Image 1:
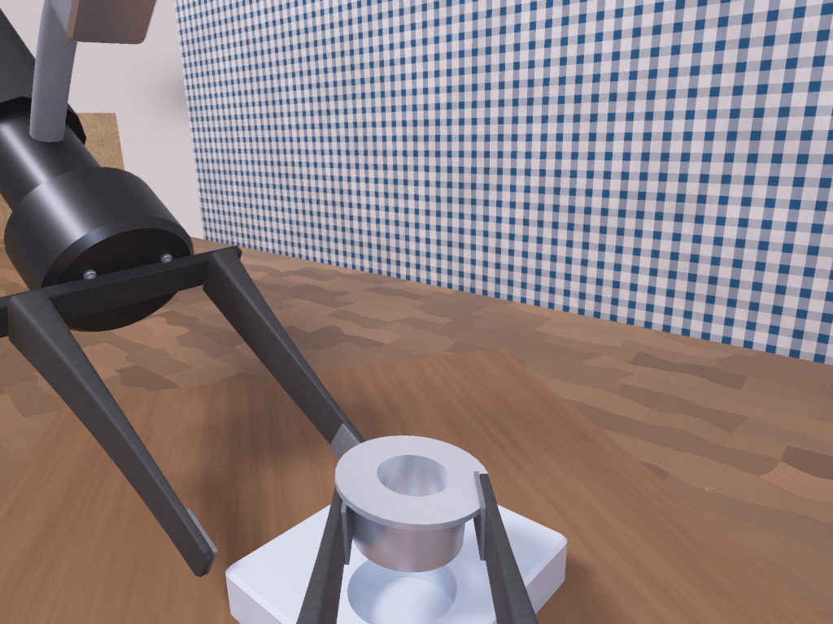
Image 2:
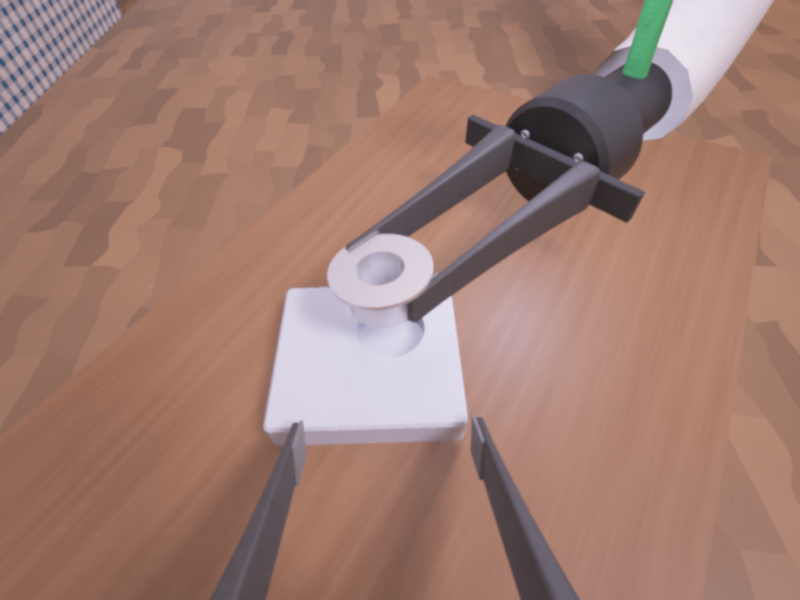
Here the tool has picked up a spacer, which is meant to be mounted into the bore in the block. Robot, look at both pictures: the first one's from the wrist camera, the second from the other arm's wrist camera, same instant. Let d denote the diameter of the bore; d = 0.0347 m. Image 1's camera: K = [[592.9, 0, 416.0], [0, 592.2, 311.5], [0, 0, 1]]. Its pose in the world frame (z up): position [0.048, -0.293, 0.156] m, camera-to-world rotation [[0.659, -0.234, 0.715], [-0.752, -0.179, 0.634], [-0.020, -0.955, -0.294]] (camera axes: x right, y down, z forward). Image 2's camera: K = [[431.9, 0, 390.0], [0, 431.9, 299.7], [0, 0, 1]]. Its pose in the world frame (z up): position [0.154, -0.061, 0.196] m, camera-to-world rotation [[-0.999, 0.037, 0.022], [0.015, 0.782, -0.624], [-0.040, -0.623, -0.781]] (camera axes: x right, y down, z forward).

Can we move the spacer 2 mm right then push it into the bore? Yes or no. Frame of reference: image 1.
No. That move goes the wrong way. Swing the spacer's back end 6 deg left, pivoting on its lower end. Shift the spacer 2 mm left. Then guide it straight in.
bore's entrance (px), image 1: (402, 586)
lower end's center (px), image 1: (407, 532)
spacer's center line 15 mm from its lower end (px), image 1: (411, 490)
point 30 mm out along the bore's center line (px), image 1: (399, 505)
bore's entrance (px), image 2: (390, 327)
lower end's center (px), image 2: (385, 299)
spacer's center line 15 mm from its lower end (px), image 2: (381, 276)
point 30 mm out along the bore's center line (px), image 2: (387, 289)
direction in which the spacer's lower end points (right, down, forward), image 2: [0.11, 0.68, 0.72]
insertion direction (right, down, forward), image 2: [0.04, 0.62, 0.78]
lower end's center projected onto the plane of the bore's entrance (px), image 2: (387, 324)
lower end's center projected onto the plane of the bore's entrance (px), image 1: (409, 586)
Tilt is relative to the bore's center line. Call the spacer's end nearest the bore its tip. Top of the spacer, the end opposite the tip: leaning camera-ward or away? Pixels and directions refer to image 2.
Away
